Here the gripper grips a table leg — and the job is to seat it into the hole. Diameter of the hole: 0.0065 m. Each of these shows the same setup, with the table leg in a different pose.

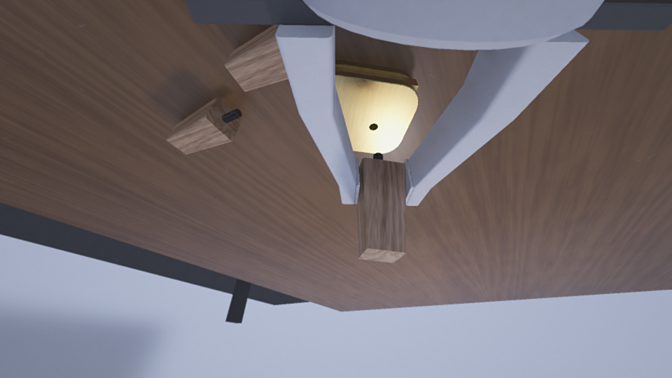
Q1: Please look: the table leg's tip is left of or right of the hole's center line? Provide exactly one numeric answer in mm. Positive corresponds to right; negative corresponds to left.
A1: 0.8
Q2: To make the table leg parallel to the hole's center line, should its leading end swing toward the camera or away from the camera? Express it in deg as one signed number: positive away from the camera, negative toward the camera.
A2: 4
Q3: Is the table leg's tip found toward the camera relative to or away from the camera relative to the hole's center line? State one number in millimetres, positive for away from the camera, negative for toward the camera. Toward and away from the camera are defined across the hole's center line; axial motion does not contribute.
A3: -2.4
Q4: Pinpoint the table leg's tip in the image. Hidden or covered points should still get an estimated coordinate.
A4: [378, 155]
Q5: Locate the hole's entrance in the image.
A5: [373, 127]
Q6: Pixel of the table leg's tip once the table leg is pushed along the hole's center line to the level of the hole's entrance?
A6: [374, 124]
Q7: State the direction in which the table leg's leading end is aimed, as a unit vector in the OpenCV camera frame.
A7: [0.07, -0.84, 0.54]

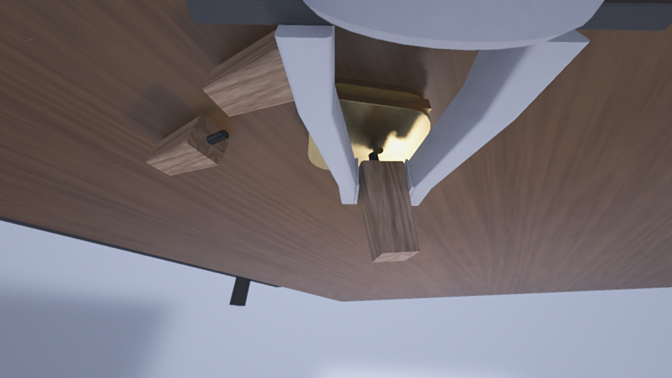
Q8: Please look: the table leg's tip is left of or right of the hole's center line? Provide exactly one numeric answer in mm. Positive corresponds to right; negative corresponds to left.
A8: -3.3
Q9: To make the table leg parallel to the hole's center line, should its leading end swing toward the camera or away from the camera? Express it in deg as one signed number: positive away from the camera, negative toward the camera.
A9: 4
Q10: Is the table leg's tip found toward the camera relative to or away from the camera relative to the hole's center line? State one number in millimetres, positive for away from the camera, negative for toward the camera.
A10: -0.7
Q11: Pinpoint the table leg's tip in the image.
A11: [373, 154]
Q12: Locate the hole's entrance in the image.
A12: [378, 150]
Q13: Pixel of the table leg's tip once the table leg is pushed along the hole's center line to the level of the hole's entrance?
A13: [372, 150]
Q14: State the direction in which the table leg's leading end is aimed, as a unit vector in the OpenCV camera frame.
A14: [-0.09, -0.86, 0.51]
